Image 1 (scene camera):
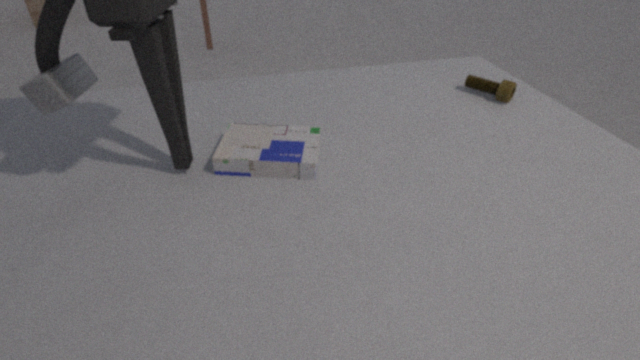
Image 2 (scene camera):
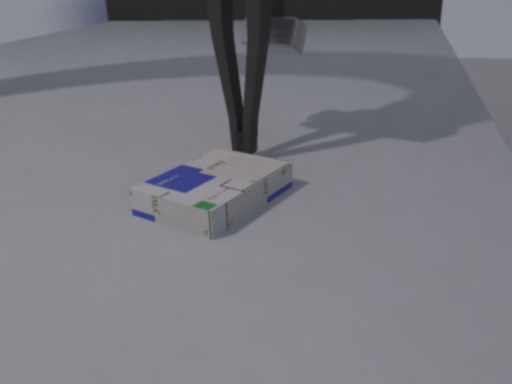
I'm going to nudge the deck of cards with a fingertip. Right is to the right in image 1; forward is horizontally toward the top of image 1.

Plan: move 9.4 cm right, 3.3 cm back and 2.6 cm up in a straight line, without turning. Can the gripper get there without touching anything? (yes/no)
no
